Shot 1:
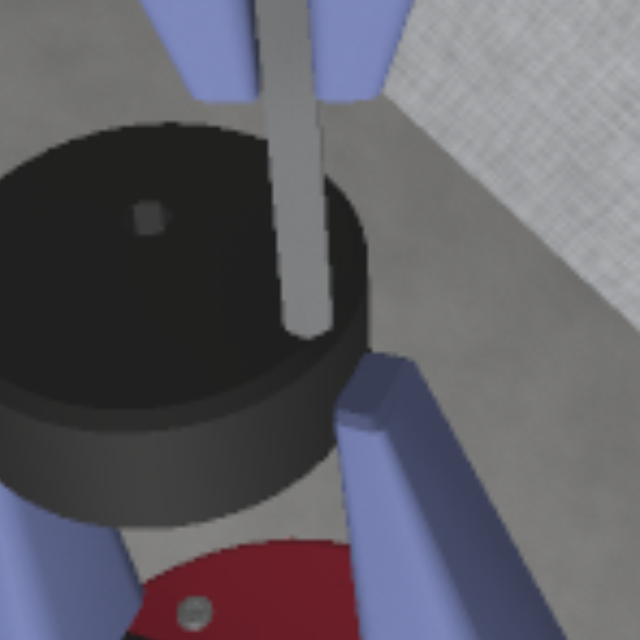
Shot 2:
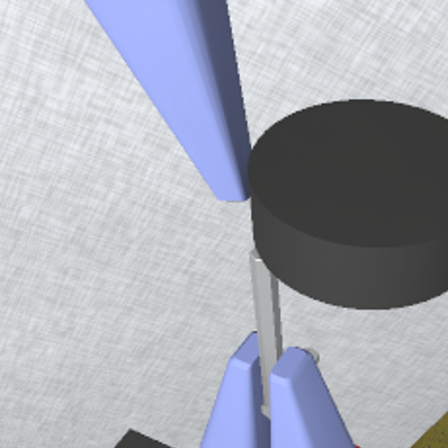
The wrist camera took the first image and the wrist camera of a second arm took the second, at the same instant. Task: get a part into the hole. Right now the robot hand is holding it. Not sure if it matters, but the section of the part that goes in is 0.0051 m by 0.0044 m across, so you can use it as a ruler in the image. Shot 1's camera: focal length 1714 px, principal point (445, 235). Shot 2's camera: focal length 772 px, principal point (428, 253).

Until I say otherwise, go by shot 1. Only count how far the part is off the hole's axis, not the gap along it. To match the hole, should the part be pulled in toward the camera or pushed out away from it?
Pushed out
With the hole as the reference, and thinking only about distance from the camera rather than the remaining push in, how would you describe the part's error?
Closer to the camera than the target
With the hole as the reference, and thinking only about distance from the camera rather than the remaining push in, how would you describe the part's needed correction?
Further from the camera
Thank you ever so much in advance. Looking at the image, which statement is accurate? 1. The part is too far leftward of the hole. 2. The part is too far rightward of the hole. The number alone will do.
2
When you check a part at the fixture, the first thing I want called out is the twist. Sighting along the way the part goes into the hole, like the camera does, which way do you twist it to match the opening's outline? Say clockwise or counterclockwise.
clockwise
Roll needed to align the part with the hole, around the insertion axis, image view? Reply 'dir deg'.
cw 23
